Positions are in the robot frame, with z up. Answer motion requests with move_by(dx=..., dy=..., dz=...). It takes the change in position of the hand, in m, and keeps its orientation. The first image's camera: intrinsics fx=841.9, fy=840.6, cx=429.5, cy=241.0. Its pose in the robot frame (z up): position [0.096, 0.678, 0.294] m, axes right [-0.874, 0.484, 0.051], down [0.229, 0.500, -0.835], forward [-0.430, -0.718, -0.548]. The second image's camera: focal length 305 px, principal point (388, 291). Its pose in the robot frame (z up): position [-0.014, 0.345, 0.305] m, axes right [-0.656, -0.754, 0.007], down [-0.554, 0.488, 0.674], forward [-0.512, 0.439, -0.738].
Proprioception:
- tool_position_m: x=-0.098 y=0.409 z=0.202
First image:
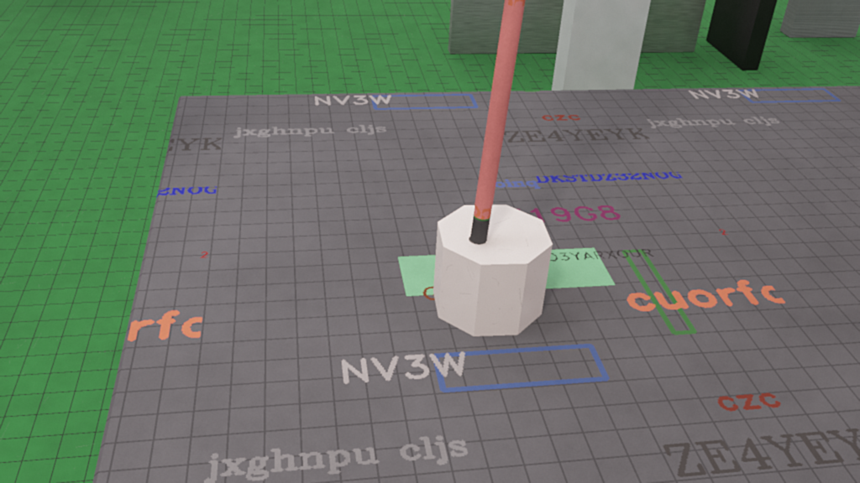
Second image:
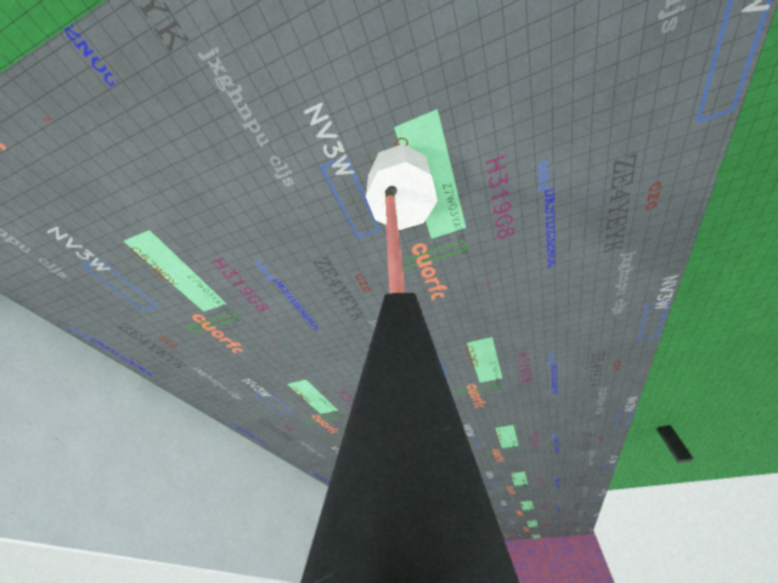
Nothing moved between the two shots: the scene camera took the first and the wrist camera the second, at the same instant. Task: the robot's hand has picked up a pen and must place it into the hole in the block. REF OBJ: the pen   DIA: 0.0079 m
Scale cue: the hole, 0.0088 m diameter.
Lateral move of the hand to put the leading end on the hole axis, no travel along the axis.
move_by(dx=-0.001, dy=-0.002, dz=0.000)

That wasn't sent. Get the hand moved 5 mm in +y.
move_by(dx=0.000, dy=0.005, dz=0.000)
